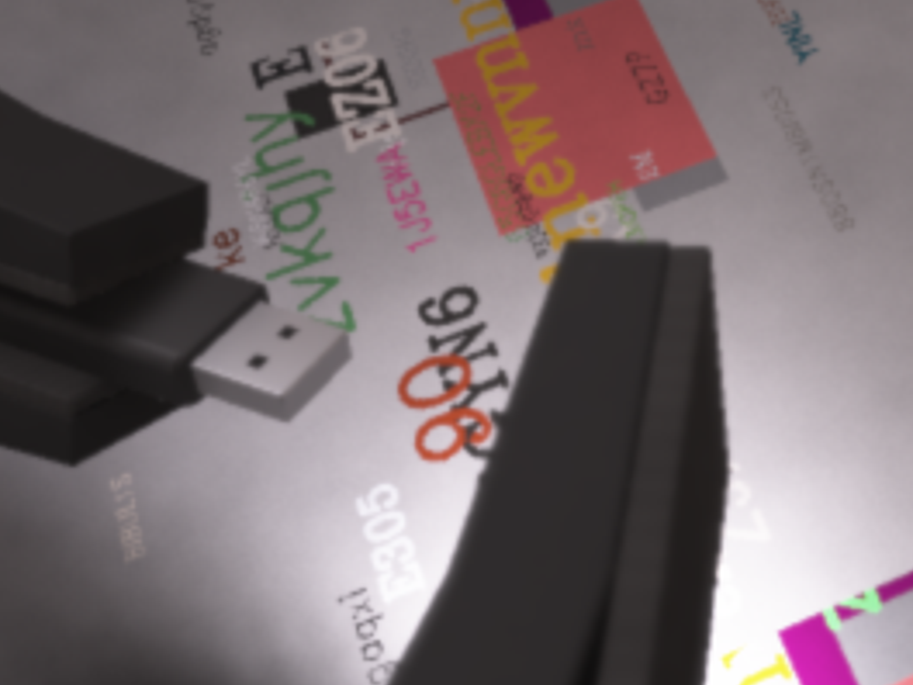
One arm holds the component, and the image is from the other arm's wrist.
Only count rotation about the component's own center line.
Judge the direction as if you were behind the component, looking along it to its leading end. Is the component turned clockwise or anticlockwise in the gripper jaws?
clockwise
